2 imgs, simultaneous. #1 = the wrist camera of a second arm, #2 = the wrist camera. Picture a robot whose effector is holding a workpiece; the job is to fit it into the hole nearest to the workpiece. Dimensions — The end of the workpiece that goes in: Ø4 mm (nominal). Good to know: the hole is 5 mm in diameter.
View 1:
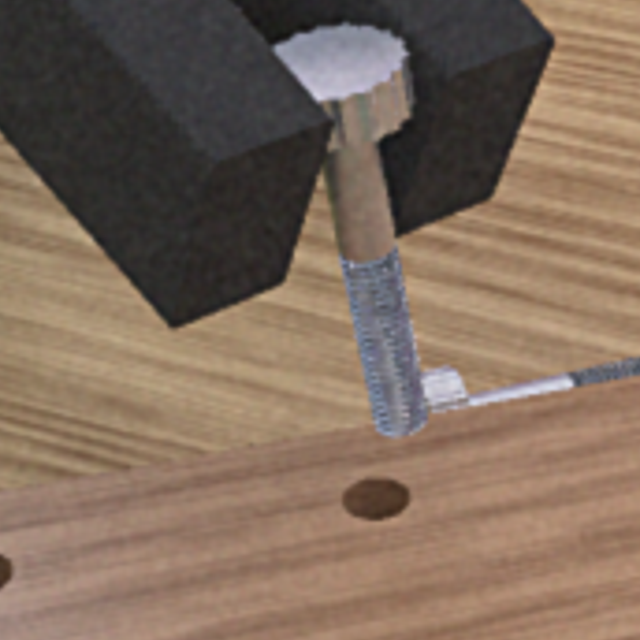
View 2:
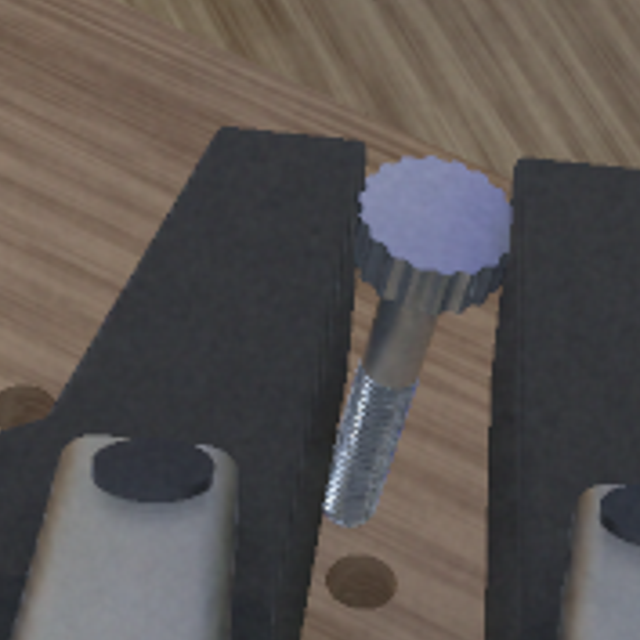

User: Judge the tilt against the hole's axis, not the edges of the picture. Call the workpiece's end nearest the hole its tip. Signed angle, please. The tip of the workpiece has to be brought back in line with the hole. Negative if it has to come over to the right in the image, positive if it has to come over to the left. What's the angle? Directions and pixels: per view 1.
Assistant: 7°
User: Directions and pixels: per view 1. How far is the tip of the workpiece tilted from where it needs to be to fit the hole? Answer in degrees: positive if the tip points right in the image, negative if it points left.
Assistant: +7°
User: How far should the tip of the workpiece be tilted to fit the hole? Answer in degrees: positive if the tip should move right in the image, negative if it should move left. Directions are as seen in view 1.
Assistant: -7°
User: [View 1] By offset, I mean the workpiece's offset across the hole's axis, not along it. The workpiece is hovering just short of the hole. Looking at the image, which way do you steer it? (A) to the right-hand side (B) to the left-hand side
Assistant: B
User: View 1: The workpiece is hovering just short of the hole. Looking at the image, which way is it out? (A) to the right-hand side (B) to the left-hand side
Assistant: A
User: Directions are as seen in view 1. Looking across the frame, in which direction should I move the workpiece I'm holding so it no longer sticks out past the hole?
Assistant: To the left.
